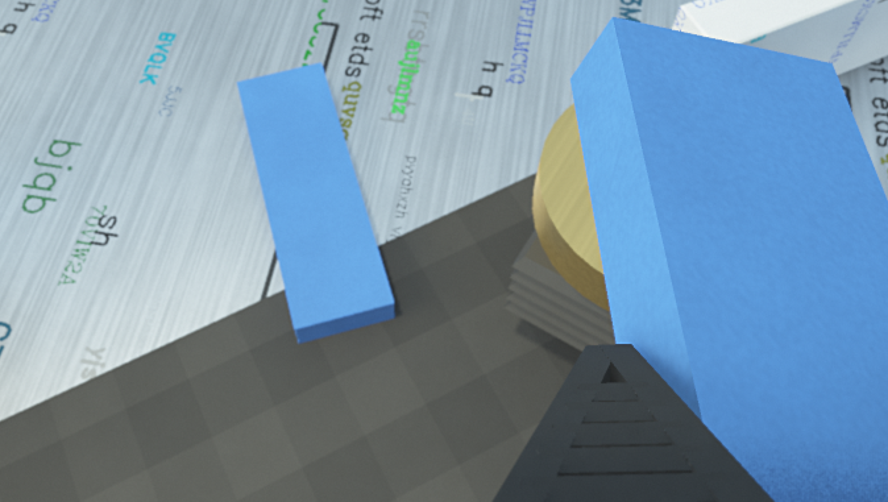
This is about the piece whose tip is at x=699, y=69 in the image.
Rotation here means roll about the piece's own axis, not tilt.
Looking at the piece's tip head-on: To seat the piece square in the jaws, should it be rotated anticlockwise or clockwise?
Clockwise

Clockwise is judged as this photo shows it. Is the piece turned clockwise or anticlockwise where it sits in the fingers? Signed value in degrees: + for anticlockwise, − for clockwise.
-18
